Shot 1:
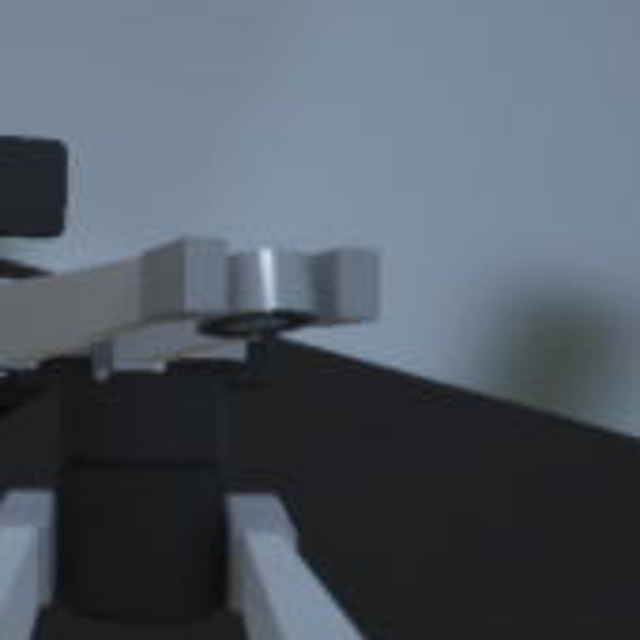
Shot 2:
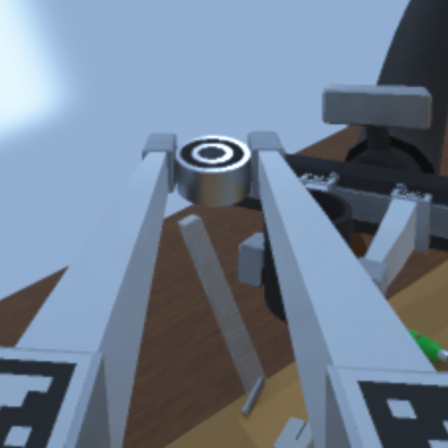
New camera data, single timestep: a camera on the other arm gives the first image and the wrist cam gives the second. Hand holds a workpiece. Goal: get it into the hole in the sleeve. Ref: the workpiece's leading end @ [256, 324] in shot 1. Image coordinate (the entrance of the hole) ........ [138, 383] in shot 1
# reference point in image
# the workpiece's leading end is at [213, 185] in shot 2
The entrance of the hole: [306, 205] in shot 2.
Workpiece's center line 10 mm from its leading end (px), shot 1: [251, 274]
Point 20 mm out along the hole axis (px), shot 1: [137, 265]
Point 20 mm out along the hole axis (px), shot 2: [306, 147]
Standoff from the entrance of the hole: 12 mm
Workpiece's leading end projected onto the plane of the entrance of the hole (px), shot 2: [214, 221]
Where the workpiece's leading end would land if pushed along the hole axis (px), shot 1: [257, 389]
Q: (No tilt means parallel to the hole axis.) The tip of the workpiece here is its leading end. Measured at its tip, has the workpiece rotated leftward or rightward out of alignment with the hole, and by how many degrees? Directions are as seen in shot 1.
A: Rightward, 3.8°
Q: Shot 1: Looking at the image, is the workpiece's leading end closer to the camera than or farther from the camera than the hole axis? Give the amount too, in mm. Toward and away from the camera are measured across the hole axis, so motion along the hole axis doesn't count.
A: Farther, 25 mm
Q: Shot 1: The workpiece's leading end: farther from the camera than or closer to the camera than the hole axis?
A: Farther
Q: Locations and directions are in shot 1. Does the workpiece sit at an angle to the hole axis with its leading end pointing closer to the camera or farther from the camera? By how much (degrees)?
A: Closer, 6.6°
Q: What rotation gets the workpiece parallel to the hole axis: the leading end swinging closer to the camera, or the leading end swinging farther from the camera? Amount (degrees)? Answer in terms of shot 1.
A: Farther, 6.6°
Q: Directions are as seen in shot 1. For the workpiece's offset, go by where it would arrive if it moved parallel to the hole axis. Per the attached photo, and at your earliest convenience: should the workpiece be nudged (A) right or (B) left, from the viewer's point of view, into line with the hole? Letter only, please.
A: B
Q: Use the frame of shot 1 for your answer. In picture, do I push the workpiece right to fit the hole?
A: No
